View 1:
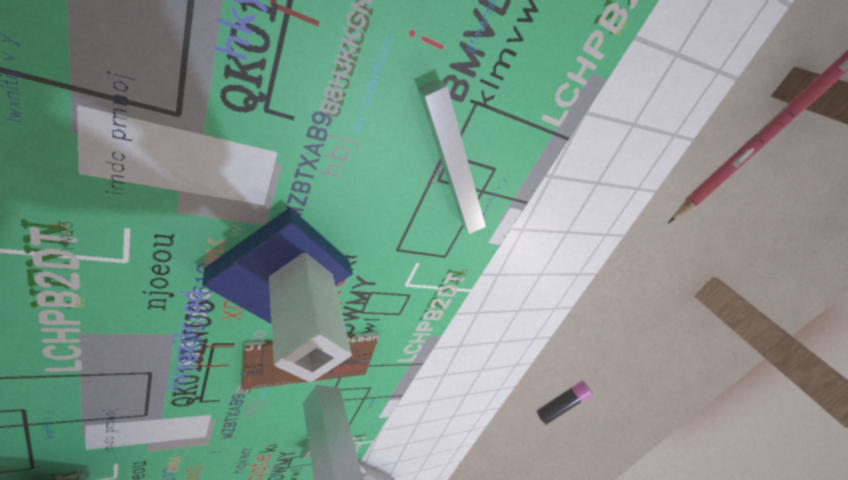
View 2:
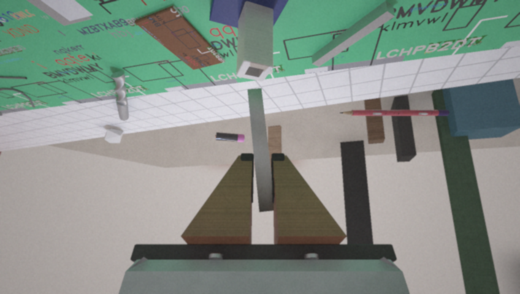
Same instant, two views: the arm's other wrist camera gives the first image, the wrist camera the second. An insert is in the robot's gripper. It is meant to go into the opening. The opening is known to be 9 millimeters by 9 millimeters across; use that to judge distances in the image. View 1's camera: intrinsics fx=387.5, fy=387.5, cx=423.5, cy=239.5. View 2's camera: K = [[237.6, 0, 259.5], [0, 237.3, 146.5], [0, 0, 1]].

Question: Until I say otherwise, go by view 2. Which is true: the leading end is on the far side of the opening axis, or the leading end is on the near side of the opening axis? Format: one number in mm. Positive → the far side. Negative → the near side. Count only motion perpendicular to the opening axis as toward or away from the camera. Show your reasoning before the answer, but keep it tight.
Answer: View 2: leading end at [254, 92], opening at [254, 72]
View 1: leading end at [321, 395], opening at [314, 360]
Let g be the gap along the axis, d the offset away from view 2's camera, and s the offset to the right in view 2
s ≈ 0.5 mm
In view 2 it looks 10.9 mm out along the axis: 0.86 g + 0.52 d = 10.9
In view 1 it looks 0.5 mm across the axis (right is positive): 0.79 d + 0.61 s = 0.5
Solving: g = 12.5 mm, d = 0.2 mm
Answer: 0.2
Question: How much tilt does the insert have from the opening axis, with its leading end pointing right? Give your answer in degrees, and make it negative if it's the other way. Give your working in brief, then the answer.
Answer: Leading end at [254, 92]
50 mm back along its center line: [263, 179]
If it were straight, that would be at [252, 180]
The difference has a component of 10.8 px right
At about 1.94 px/mm, that's 10.8 / 1.94 = 5.6 mm
Its back end leans asin(5.6 / 50) = 6° that way, so its leading end points left
Answer: -6
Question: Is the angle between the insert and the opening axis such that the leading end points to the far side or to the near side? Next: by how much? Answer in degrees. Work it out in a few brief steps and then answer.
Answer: If it were straight, the insert would be seen about 63° from end-on
It's seen about 61° from end-on
Its back end leans 63 - 61 = 2° to the near side, so its leading end points to the far side
Answer: Far side, 2 degrees
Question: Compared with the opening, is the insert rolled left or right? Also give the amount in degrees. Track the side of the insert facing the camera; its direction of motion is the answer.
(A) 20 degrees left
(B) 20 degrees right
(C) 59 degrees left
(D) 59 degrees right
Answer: A
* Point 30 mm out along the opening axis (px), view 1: [329, 457]
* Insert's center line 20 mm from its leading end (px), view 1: [334, 461]
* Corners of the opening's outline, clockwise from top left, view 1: [293, 363], [316, 347], [334, 357], [312, 372]
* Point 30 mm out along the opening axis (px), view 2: [253, 121]
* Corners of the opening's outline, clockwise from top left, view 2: [249, 66], [264, 69], [258, 77], [244, 74]
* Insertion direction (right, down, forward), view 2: [0.01, -0.97, 0.24]
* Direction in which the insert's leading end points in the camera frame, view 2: [-0.10, -0.96, 0.27]
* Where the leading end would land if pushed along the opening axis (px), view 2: [254, 72]
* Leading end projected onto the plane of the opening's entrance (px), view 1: [316, 359]
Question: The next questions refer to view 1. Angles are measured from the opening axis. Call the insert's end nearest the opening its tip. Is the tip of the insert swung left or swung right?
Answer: It's swung left.
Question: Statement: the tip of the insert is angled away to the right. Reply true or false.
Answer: false
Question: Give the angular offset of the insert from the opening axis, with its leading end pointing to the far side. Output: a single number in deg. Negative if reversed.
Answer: 7
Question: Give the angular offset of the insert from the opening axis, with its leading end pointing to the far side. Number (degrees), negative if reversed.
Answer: 7
